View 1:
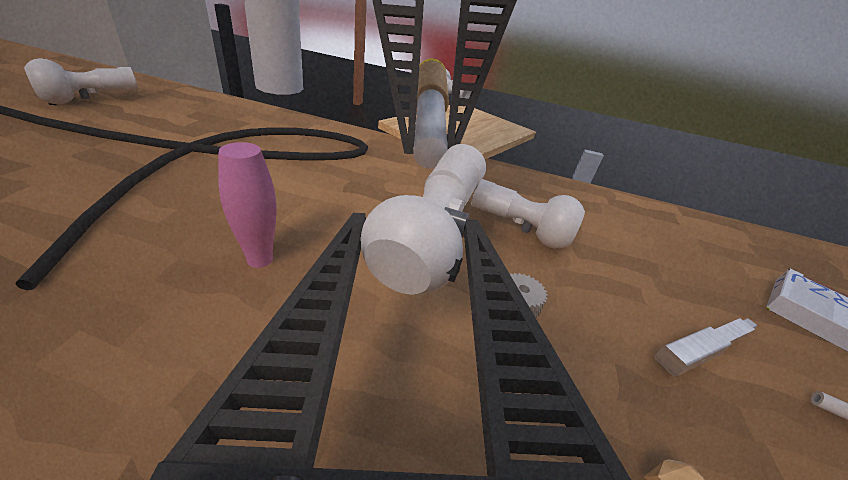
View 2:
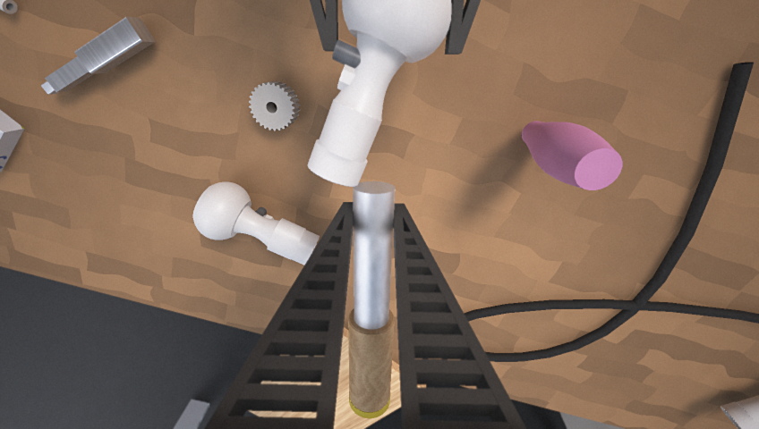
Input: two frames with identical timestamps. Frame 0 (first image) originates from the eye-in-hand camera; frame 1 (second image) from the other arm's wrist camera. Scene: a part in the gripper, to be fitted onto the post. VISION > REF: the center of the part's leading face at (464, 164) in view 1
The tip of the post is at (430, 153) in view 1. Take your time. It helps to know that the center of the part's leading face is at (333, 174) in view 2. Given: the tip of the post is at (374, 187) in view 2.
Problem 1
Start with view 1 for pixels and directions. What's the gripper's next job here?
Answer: Tilt the part's rear end 22° to the right, pivoting on its leading end. Shift the part 15 mm to the left and 5 mm nearer to the camera. Then guide it straight on.
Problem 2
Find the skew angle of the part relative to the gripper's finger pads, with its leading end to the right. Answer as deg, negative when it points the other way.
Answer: 22
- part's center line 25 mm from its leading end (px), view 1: (445, 194)
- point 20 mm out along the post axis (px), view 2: (375, 132)
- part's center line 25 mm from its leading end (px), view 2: (358, 110)
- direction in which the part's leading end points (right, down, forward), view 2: [-0.39, 0.86, 0.32]
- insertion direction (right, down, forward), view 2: [-0.02, 0.92, 0.38]
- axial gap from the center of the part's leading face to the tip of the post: 4 mm
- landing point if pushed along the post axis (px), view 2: (333, 184)
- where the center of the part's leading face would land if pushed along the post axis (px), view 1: (463, 160)
